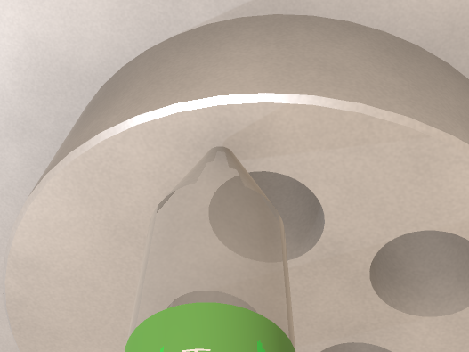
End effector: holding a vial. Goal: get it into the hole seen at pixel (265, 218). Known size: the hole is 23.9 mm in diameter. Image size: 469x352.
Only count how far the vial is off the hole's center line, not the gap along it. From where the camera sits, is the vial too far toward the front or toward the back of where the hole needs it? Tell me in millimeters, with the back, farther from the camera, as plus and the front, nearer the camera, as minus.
-14.3 mm

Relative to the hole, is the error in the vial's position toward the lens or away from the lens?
Toward the lens

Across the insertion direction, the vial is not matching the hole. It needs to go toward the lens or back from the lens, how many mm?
Back from the lens, 14.3 mm.

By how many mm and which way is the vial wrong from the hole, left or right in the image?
10.8 mm left

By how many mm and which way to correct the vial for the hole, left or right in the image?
10.8 mm right

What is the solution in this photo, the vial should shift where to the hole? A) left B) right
B

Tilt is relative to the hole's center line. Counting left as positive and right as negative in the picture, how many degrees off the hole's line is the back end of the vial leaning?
-6°

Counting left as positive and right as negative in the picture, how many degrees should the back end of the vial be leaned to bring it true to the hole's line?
6°
